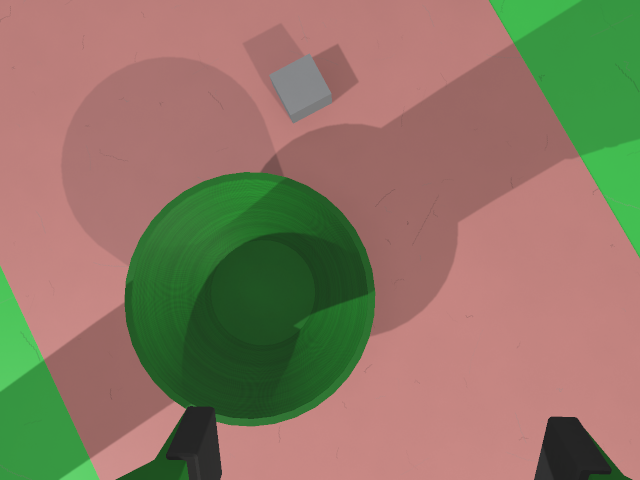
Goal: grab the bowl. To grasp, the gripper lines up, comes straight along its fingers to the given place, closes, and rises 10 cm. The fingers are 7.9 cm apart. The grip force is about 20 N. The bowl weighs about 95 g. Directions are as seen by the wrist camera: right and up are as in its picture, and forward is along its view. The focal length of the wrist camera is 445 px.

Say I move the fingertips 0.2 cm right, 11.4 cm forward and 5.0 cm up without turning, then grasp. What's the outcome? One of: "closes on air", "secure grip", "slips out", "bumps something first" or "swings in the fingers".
swings in the fingers
